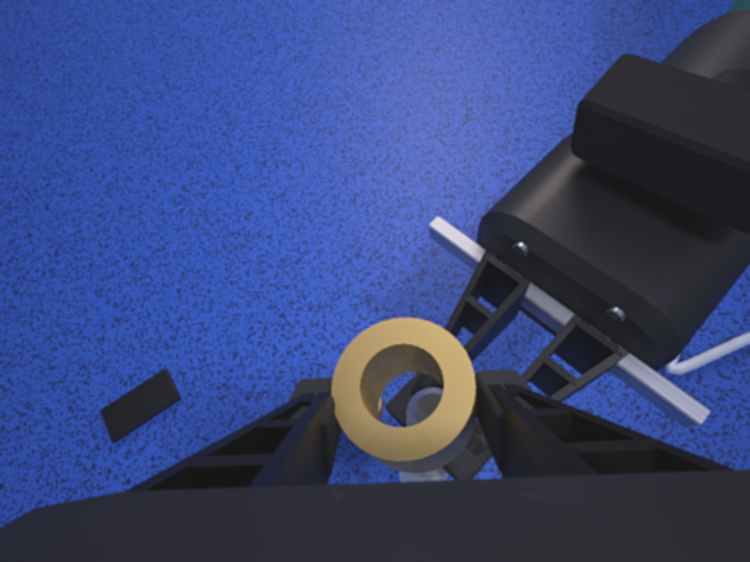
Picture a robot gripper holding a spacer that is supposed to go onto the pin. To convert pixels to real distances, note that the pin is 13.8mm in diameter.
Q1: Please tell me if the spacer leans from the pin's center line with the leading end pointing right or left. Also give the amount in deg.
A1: 8° right

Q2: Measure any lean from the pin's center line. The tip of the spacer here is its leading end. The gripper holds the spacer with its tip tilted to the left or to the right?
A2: The tip is tilted to the right.

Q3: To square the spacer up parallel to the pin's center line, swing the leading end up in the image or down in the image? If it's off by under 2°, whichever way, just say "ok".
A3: ok

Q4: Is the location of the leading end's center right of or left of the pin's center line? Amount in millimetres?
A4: 5.0 mm left

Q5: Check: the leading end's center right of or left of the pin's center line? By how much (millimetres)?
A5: 5.0 mm left

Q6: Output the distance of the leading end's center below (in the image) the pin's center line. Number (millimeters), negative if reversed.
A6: -0.4
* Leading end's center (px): [413, 407]
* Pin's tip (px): [434, 412]
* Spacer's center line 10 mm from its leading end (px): [407, 395]
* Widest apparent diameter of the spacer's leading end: 124 px
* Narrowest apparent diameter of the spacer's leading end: 122 px
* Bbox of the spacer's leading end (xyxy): [354, 349, 476, 472]
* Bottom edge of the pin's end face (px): [435, 433]
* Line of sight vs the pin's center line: 14°
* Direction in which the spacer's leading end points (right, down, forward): [0.21, 0.49, 0.85]

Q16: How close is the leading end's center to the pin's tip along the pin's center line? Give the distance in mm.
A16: Hard to tell when looking along the axis: about 0 to 6 mm. A look from the side would help.
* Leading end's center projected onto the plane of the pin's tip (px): [413, 411]
